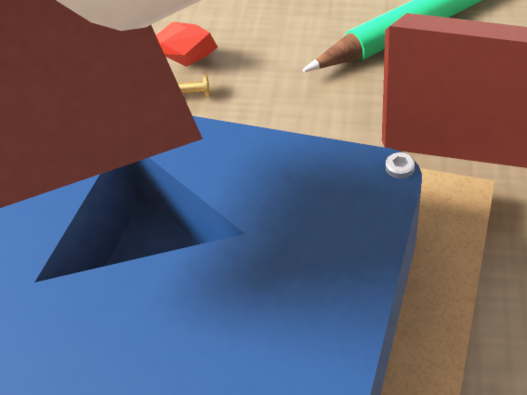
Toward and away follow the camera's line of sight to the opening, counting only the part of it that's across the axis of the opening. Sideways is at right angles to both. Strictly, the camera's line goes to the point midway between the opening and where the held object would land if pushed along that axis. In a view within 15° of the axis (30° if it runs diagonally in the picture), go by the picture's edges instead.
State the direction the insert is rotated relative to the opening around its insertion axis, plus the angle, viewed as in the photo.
counterclockwise, 3°
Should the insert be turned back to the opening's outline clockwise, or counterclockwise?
clockwise
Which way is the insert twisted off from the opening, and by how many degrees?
Counterclockwise, 3°
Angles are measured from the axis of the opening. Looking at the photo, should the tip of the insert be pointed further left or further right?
It should be pointed further left.
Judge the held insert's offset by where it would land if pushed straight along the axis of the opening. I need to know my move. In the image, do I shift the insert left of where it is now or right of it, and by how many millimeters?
Right of it, 5 mm
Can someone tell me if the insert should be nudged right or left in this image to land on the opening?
It should be nudged right.
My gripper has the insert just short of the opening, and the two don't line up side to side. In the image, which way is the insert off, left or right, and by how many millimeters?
Left, 5 mm
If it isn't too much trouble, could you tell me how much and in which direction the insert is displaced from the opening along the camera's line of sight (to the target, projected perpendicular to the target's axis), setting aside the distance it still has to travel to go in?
5 mm toward the camera
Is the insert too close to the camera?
Yes.
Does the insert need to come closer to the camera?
No.
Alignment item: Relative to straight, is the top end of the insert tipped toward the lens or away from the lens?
The top end is tipped 5° toward the lens.
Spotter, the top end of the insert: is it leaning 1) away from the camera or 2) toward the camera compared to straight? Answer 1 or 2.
2
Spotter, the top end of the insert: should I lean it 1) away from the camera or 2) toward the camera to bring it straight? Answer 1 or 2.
1
